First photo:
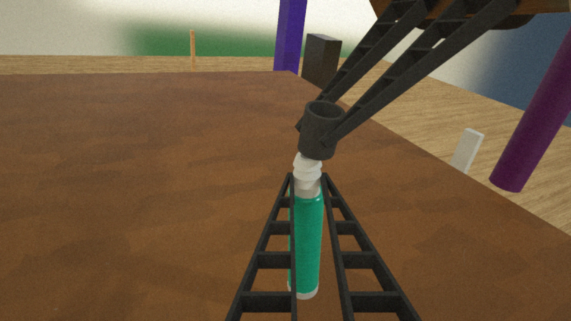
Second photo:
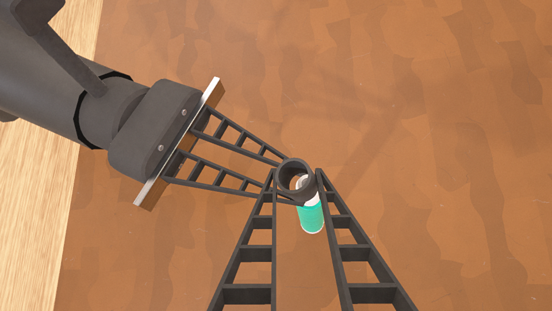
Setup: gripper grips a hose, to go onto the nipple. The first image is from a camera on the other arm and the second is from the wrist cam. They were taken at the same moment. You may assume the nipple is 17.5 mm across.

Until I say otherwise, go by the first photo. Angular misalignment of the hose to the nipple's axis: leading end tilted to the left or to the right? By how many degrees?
left, 9°
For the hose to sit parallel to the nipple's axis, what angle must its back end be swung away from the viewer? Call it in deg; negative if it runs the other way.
6
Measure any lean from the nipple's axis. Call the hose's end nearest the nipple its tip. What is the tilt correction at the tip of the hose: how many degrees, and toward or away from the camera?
6° toward the camera
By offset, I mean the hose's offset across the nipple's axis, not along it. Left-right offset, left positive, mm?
-4.5 mm
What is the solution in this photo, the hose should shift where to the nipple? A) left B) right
A
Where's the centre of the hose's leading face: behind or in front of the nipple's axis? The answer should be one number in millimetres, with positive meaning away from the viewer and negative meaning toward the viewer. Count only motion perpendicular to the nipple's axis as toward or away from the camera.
-1.5
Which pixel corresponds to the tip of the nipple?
(307, 155)
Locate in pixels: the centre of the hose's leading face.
(315, 149)
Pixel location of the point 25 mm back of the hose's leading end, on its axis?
(324, 111)
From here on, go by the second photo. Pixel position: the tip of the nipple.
(307, 183)
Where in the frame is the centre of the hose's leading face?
(302, 186)
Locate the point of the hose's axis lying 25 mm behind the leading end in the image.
(293, 175)
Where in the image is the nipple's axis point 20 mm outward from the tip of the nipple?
(306, 172)
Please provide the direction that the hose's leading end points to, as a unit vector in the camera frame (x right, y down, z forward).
[0.29, 0.33, 0.90]
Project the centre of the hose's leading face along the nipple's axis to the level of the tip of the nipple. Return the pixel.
(302, 188)
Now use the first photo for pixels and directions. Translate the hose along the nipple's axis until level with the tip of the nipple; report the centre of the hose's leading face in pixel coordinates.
(315, 157)
